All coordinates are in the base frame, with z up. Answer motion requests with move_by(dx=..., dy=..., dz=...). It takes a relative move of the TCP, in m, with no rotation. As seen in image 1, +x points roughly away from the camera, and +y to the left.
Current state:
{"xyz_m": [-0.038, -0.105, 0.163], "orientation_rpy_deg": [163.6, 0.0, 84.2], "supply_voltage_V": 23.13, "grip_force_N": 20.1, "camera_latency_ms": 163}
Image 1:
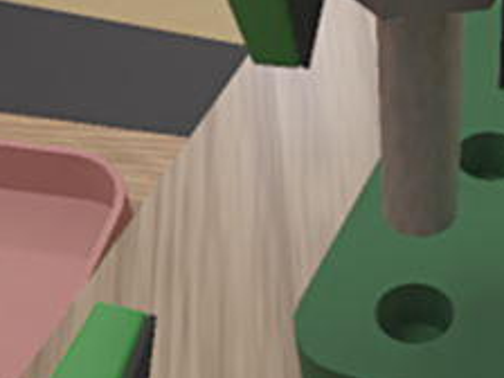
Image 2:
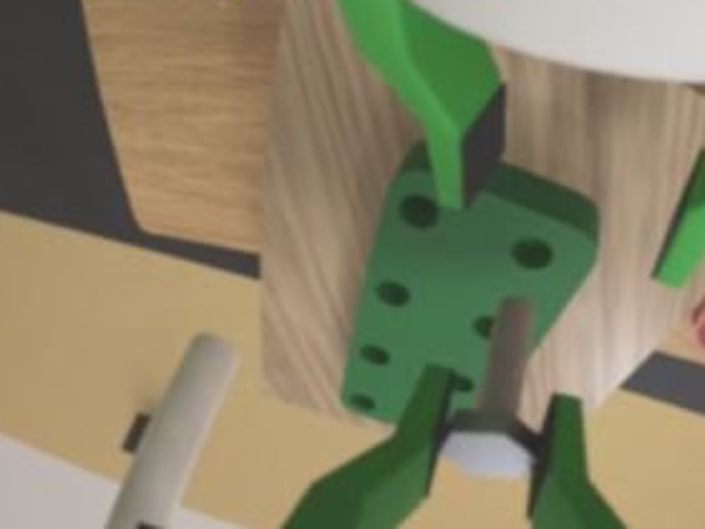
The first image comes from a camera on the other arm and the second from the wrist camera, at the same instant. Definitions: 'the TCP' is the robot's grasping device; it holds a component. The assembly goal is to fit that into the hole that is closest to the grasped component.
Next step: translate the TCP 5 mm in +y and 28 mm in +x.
move_by(dx=0.028, dy=0.005, dz=0.000)
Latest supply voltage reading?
23.13 V
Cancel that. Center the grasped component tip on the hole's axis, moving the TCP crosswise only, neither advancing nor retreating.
move_by(dx=0.000, dy=0.001, dz=0.000)
